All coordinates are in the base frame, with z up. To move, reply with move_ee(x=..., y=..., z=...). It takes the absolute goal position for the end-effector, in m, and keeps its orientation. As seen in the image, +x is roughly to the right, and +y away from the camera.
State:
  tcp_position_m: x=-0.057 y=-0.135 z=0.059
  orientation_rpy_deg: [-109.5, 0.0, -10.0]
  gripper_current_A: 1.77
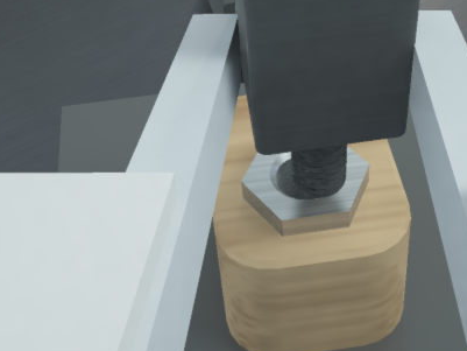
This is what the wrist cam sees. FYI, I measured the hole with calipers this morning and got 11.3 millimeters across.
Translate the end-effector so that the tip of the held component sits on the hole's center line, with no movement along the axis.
move_ee(x=-0.059, y=-0.130, z=0.059)

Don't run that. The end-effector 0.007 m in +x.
move_ee(x=-0.050, y=-0.135, z=0.059)

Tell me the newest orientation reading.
[-109.5, 0.0, -10.0]
